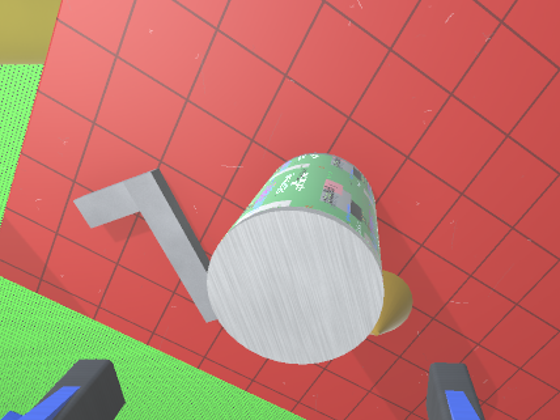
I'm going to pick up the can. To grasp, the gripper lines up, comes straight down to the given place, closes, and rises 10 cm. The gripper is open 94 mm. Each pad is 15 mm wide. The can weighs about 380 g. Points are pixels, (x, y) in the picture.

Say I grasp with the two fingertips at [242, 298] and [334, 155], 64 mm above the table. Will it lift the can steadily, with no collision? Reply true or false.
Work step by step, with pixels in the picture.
Way in: clear.
The fingers overlap it by 46 mm from their tips.
Width at the pads: 72 mm
Once gripped, the pads press on it about 10° from head-on.
Weight: about 380 g
Center of mass: [310, 242], 15 mm horizontally from the middle of where it's gripped
The pads can hold that.
Answer: true
